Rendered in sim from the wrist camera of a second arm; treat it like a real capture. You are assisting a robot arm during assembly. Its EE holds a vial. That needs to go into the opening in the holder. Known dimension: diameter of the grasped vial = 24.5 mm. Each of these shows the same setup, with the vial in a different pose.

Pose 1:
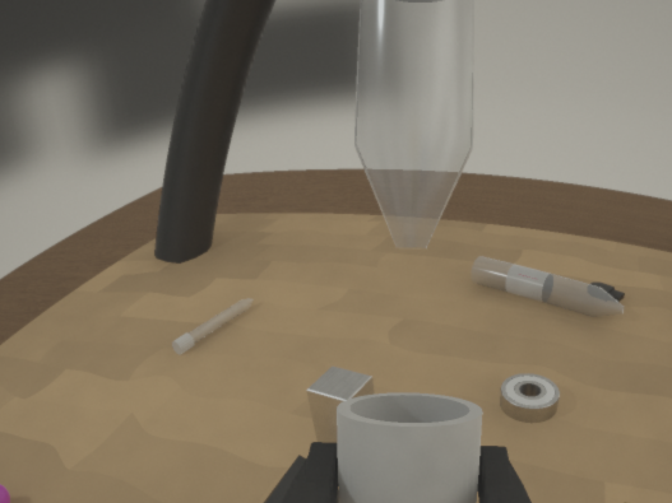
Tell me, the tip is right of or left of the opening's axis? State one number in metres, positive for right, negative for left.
0.000
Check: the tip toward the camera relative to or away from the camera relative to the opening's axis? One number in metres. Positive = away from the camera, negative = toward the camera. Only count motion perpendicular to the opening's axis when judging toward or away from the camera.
0.000
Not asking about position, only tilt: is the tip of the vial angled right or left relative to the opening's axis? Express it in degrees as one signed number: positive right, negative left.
0
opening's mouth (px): (409, 407)
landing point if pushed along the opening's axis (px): (407, 407)

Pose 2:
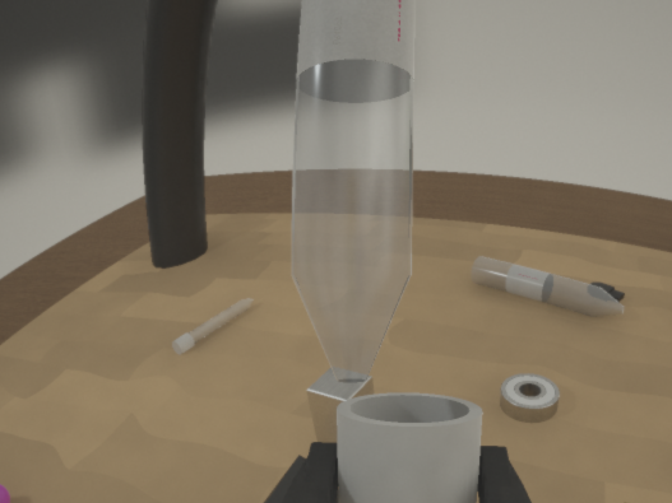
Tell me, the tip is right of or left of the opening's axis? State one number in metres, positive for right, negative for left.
-0.012
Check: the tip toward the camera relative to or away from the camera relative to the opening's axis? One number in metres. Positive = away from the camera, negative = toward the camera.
-0.003
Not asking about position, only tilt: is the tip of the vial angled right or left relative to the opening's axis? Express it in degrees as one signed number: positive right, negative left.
0
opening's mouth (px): (409, 407)
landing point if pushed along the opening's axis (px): (351, 410)

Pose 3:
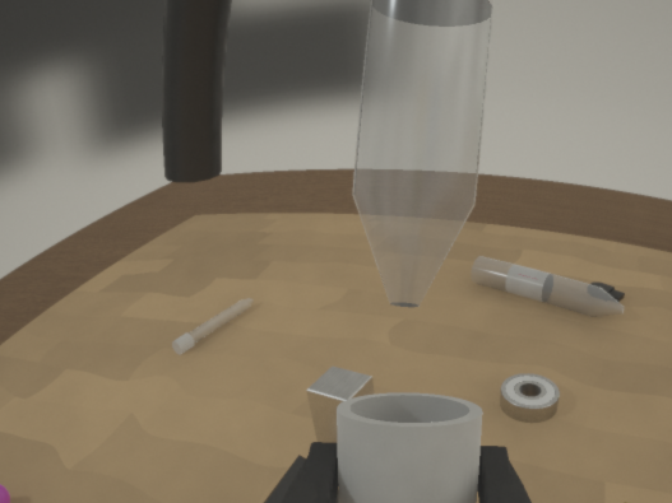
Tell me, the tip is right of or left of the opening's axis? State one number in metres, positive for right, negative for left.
-0.002
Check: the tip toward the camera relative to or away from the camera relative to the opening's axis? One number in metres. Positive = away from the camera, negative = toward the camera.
-0.001
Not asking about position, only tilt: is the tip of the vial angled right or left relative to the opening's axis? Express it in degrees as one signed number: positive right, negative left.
-4
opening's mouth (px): (409, 407)
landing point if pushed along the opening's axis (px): (402, 408)

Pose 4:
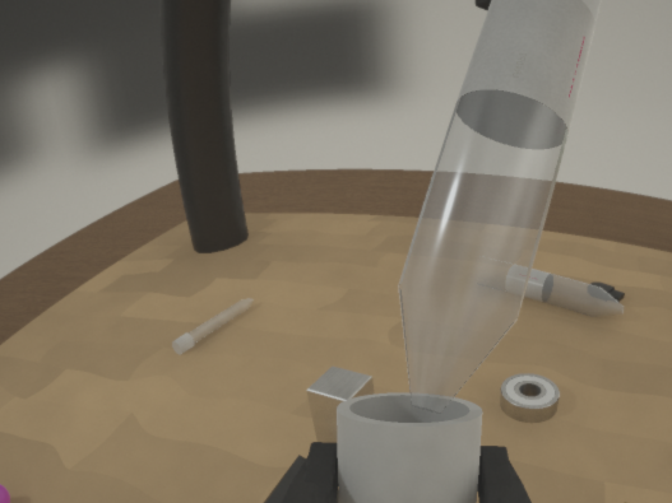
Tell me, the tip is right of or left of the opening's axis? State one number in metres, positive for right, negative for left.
0.003
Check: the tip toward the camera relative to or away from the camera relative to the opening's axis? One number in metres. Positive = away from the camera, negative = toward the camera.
-0.010
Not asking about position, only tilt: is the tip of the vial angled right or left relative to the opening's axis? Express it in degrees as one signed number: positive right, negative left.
-15
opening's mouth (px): (409, 407)
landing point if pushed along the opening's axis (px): (425, 419)

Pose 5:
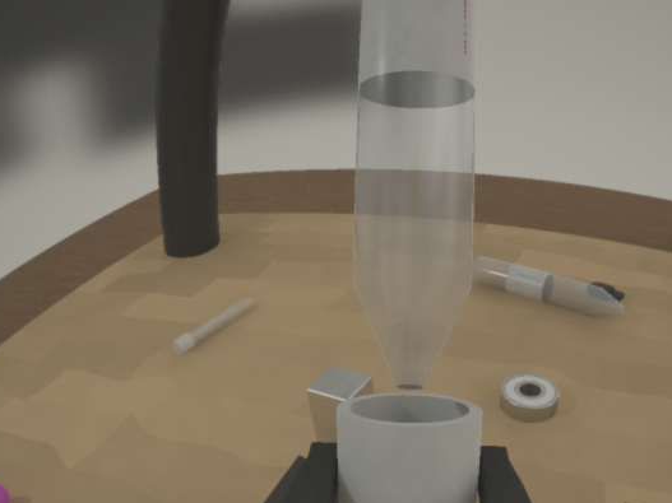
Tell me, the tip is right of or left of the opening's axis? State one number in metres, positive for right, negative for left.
0.000
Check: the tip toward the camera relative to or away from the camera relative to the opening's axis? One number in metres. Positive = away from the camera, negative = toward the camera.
0.000
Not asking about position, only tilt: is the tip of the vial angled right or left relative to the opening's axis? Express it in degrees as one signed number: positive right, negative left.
0
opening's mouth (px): (409, 407)
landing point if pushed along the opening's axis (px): (409, 407)

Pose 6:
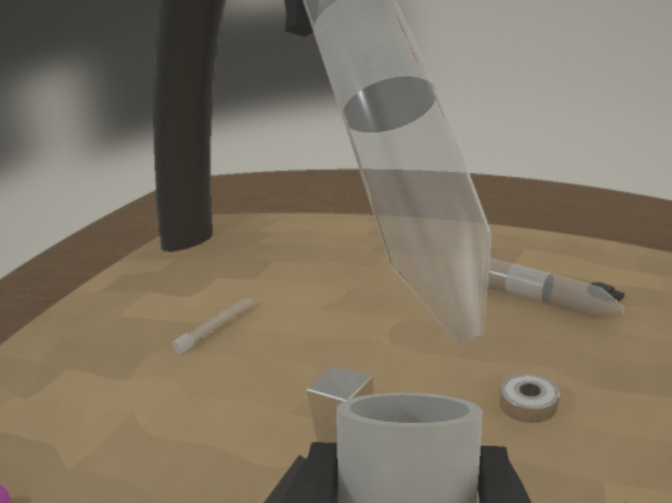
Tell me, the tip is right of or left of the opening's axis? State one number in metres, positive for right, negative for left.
0.013
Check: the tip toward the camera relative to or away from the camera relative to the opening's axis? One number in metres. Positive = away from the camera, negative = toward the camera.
0.008
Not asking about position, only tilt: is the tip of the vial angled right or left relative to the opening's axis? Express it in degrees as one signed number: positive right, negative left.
19
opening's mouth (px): (409, 407)
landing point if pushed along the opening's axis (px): (467, 401)

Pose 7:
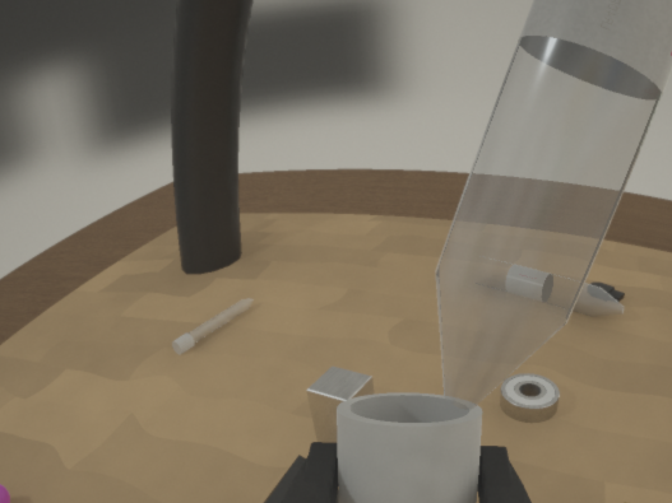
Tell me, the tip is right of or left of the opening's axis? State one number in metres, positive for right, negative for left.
0.010
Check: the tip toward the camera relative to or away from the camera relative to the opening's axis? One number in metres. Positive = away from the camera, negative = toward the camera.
-0.015
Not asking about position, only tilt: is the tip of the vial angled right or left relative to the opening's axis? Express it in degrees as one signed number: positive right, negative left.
-17
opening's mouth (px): (409, 407)
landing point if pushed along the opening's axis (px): (458, 426)

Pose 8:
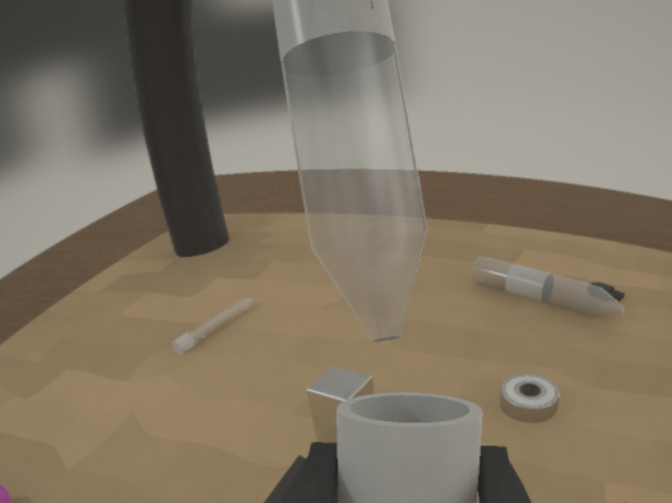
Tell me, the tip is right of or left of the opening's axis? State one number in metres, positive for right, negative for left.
-0.005
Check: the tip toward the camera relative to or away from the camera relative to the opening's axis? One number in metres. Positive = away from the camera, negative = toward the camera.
0.002
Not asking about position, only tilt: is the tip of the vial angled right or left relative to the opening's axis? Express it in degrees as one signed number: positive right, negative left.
10
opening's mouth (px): (409, 407)
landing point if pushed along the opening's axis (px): (385, 405)
